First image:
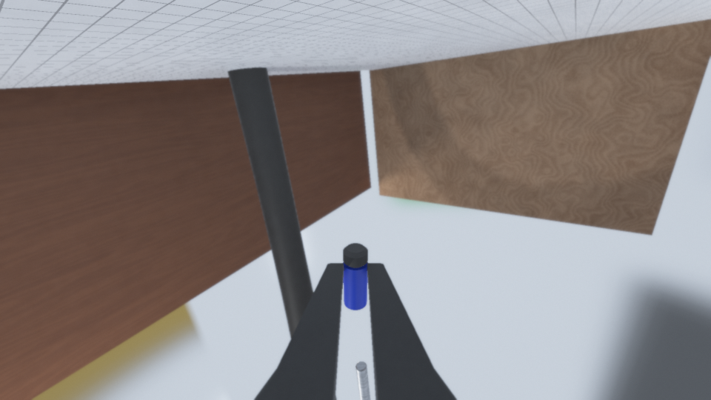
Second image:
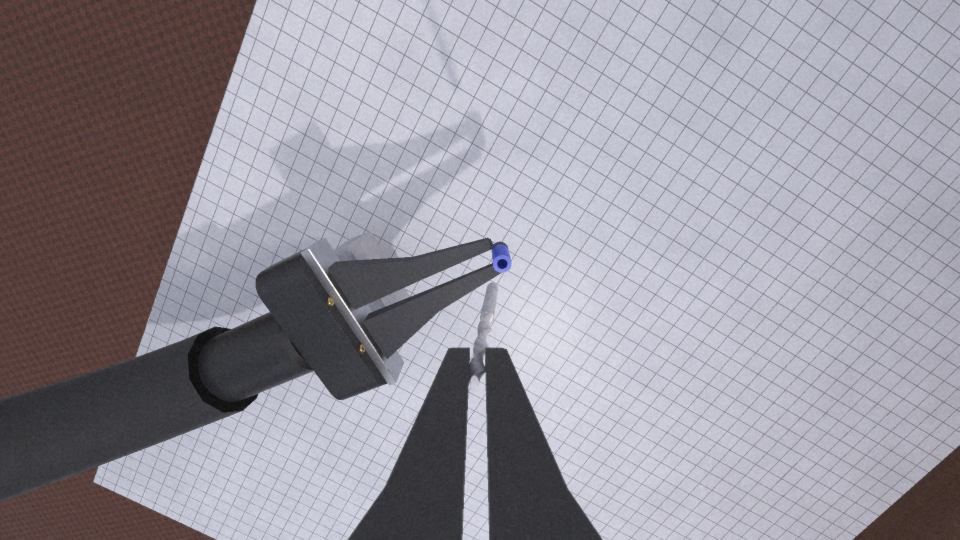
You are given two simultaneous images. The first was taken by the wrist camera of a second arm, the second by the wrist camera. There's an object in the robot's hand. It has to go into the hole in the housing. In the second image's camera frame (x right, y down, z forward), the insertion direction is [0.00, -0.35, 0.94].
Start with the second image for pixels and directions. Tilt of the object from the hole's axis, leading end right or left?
Right

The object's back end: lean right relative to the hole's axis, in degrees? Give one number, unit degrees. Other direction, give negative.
-4.9

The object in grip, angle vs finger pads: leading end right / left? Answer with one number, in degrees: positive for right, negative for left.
5.5

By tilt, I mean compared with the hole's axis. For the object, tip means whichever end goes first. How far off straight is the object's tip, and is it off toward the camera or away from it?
4.2°, away from the camera

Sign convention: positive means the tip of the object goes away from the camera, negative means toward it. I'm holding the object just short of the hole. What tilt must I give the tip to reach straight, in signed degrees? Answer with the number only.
-4.2

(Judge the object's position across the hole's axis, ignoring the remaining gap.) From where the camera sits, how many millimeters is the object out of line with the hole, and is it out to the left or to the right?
5.9 mm, to the left

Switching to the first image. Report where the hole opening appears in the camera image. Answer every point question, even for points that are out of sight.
(355, 301)

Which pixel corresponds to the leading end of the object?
(361, 365)

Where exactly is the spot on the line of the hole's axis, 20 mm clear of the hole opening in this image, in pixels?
(355, 337)

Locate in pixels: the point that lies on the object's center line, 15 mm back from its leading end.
(364, 389)

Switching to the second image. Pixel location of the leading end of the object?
(492, 287)

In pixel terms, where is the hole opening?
(502, 263)

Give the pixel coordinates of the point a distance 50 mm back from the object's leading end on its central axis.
(482, 341)

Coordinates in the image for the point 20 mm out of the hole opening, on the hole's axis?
(504, 278)

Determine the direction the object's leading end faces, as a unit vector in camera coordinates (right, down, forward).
[0.09, -0.29, 0.95]

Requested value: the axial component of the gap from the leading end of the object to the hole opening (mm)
30.7 mm

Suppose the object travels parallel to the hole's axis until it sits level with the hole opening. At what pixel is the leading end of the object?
(490, 264)

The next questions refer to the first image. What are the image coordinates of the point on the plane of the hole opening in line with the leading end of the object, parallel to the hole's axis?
(361, 311)
